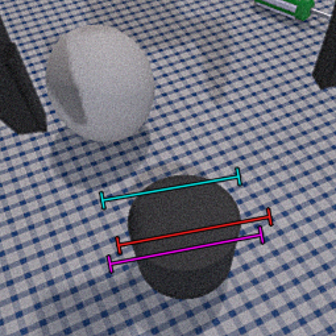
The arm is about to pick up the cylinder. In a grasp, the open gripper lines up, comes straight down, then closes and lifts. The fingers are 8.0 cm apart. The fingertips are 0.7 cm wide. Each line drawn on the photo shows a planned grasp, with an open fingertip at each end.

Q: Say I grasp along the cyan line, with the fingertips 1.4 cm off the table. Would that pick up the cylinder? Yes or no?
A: No
